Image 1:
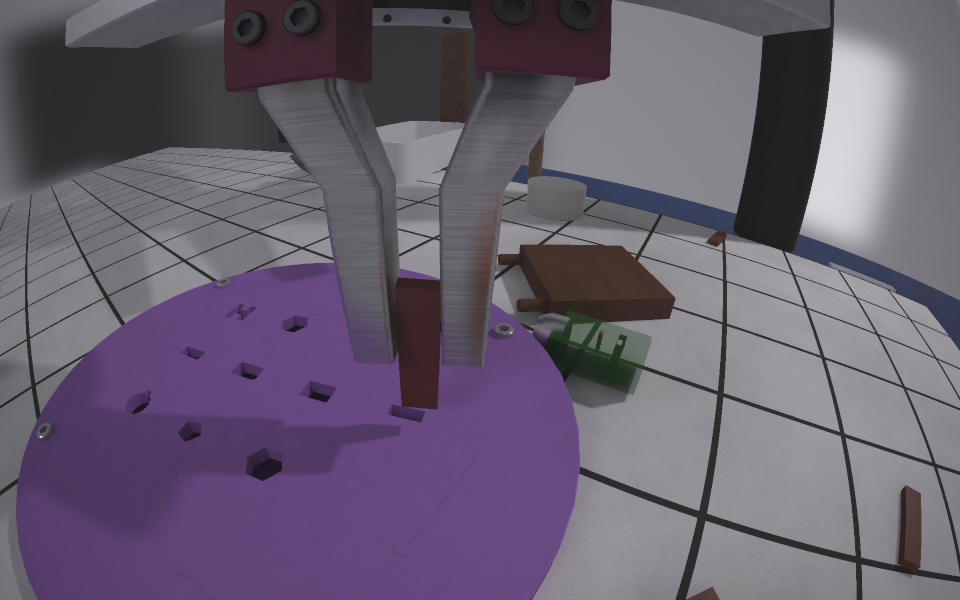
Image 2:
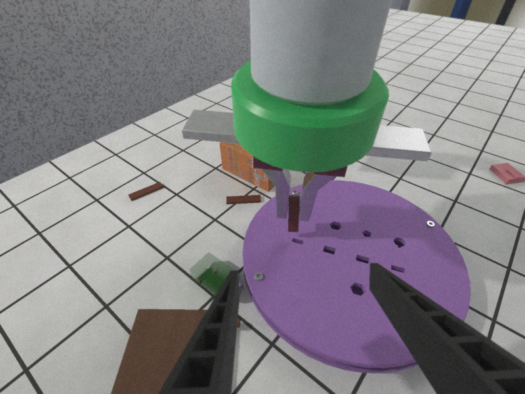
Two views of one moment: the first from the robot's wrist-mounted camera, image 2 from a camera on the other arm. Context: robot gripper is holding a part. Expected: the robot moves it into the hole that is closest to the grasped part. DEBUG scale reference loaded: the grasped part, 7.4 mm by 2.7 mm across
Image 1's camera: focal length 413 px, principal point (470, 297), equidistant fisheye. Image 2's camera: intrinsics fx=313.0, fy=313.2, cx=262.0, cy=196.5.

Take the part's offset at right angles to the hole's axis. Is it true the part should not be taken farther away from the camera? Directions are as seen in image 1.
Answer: No
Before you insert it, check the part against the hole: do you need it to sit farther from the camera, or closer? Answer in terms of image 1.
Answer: Farther
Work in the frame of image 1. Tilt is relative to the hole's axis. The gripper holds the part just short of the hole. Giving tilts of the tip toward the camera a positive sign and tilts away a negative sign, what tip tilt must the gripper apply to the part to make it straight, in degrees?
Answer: +8°
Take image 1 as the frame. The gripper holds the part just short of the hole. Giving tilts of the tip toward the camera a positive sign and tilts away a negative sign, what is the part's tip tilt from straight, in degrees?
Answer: -8°
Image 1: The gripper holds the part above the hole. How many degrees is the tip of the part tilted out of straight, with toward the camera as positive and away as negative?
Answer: -8°
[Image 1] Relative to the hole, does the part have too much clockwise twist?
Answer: No.
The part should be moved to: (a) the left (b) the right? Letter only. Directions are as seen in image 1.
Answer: a
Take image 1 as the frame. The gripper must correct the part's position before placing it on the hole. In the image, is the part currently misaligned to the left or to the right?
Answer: To the right
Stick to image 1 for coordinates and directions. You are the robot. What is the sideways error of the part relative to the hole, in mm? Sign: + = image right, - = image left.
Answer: +3 mm
